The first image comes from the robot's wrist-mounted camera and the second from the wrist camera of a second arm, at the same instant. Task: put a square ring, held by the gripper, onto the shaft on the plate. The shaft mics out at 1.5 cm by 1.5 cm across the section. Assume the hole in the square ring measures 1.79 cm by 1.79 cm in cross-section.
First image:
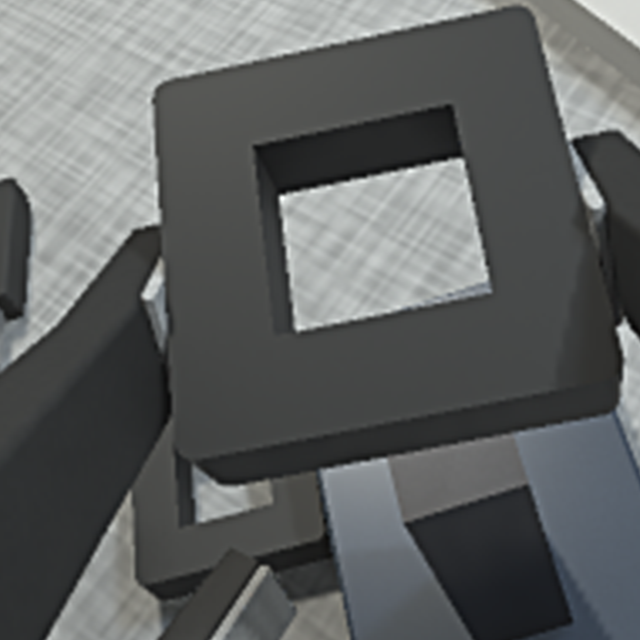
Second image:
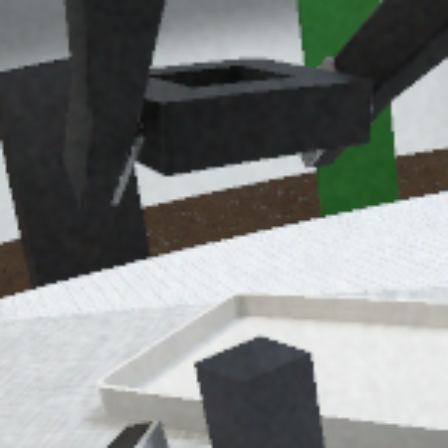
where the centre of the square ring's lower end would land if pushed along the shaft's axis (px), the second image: (253, 353)
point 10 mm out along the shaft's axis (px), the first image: (433, 407)
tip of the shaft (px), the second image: (251, 357)
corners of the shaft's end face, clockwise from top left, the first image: (374, 406), (492, 369), (529, 483), (402, 522)
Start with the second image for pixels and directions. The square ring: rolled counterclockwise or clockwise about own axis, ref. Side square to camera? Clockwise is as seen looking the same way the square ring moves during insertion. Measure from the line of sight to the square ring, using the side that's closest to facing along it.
counterclockwise
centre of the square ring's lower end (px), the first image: (384, 261)
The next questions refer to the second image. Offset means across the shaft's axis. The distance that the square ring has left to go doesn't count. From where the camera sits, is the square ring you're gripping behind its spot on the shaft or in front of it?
Behind
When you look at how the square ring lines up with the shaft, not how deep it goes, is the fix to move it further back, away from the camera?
No
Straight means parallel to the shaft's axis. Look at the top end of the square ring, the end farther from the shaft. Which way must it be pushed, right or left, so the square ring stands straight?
Left
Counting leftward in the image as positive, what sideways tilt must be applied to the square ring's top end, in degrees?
7°
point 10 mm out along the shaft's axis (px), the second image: (243, 303)
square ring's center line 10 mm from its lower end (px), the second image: (218, 76)
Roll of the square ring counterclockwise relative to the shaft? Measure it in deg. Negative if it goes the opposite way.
-6
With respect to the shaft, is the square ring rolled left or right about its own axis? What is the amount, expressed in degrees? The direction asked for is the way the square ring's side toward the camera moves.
6° left
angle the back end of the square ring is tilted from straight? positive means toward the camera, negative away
+7°
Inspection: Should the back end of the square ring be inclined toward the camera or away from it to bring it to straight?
The back end should be inclined 7° away from the camera.
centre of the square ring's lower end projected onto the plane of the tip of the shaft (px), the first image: (455, 432)
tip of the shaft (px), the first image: (448, 443)
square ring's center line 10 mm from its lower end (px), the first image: (366, 215)
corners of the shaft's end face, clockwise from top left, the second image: (194, 362), (260, 335), (311, 352), (242, 383)
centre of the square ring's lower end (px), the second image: (219, 136)
